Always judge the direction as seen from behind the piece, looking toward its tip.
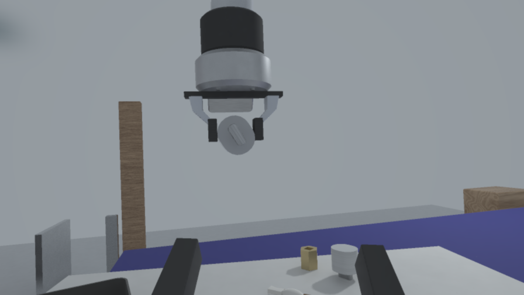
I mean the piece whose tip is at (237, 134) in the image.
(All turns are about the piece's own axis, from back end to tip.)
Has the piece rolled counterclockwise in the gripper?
no
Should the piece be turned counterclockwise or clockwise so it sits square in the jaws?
counterclockwise
